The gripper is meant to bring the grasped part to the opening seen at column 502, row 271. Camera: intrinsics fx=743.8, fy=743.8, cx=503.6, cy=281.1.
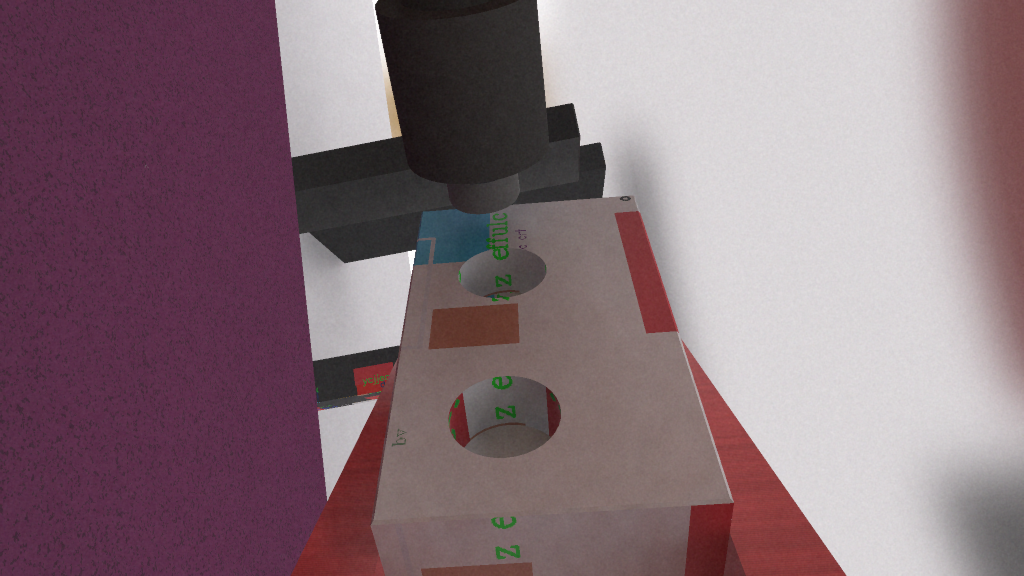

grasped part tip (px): (485, 196)
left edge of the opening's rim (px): (458, 276)
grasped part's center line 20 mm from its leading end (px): (459, 25)
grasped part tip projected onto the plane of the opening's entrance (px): (487, 219)
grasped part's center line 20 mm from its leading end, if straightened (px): (466, 24)
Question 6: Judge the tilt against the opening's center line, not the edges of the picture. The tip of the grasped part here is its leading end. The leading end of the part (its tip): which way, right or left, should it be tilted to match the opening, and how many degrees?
Left, 2°
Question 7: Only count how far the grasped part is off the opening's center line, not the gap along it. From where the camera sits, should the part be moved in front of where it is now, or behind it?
in front
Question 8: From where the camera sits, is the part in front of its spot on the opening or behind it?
behind
